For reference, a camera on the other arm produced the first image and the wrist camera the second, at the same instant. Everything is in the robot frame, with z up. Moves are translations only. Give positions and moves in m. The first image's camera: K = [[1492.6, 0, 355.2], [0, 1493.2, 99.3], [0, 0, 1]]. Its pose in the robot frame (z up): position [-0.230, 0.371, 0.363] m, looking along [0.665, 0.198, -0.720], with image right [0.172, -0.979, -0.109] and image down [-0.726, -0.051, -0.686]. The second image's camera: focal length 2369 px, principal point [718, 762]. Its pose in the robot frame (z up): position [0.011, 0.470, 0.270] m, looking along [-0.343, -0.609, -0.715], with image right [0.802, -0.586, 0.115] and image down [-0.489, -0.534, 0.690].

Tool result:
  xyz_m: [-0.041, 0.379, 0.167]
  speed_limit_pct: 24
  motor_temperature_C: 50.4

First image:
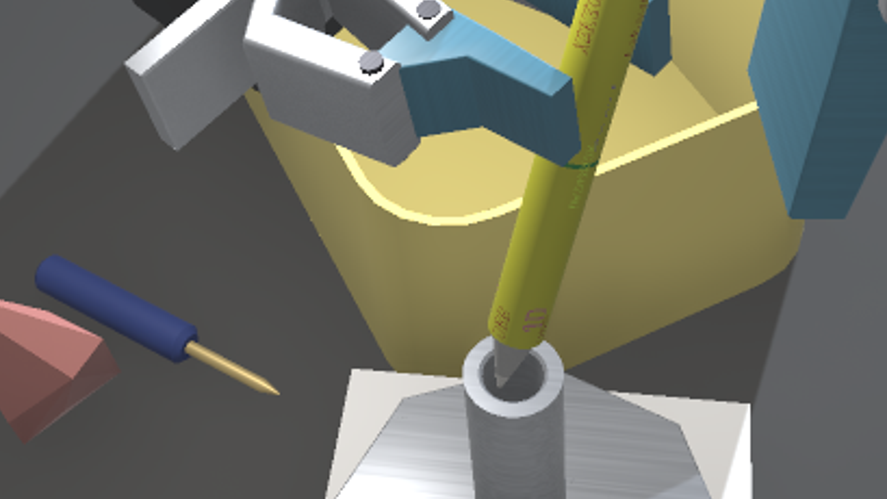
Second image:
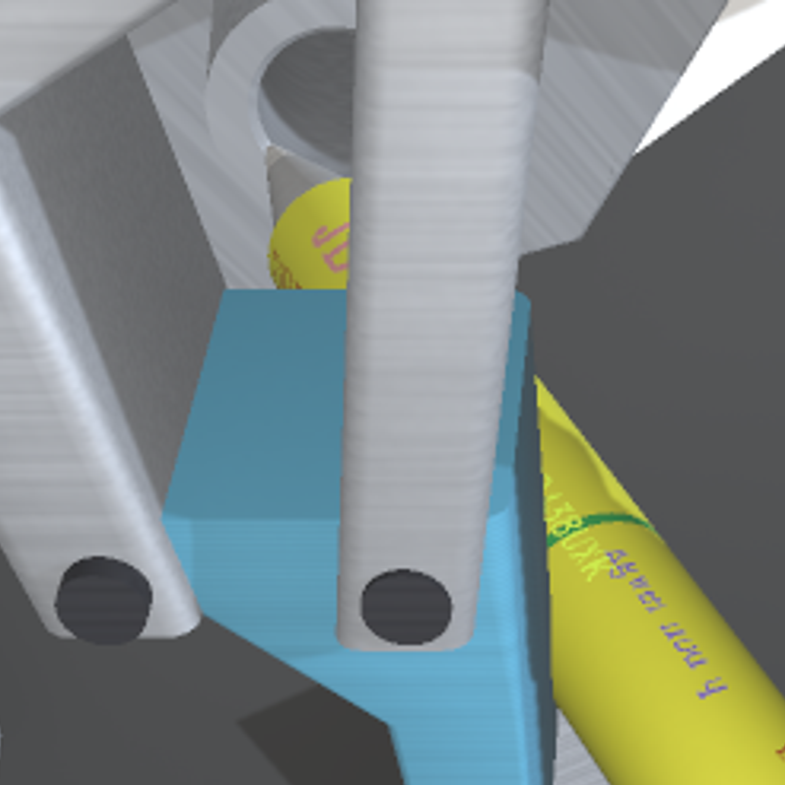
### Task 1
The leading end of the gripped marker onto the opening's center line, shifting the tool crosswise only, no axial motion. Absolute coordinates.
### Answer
[-0.036, 0.377, 0.167]
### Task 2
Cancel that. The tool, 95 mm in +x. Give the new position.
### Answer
[0.054, 0.379, 0.167]
